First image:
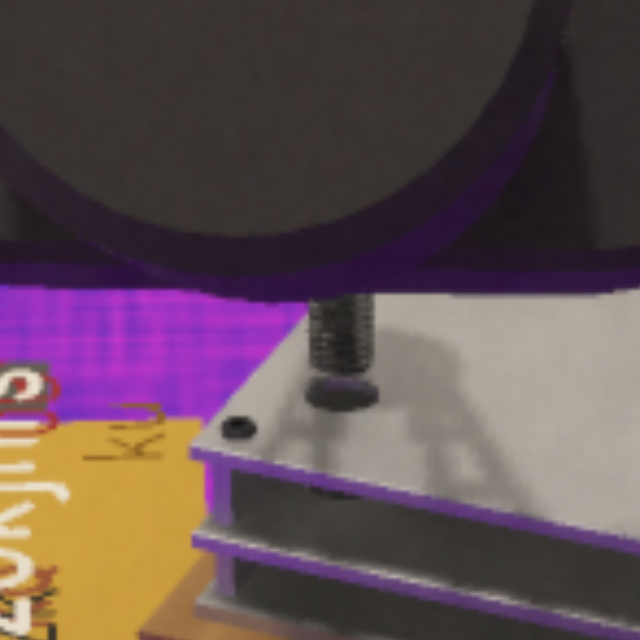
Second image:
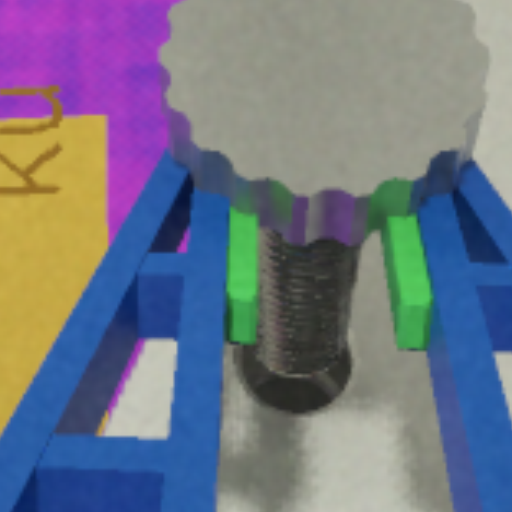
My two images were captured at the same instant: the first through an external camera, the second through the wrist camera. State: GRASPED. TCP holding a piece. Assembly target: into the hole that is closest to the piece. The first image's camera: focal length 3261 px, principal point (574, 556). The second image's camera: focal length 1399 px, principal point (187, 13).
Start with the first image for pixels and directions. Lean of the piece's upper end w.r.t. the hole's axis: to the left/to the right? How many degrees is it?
0°
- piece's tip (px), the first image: (341, 364)
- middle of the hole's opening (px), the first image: (342, 390)
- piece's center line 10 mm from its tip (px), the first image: (340, 304)
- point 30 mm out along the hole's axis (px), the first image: (341, 208)
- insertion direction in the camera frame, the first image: [-0.03, 0.85, 0.53]
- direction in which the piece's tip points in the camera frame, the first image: [-0.03, 0.85, 0.53]
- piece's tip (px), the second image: (296, 333)
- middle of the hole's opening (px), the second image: (296, 356)
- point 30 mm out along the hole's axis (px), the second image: (312, 203)
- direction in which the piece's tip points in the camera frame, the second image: [0.02, 0.62, 0.79]
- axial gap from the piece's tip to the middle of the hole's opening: 4.1 mm
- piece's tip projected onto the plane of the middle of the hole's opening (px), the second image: (295, 350)
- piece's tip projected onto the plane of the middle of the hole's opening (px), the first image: (341, 388)

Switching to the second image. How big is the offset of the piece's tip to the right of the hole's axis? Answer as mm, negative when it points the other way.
-0.2
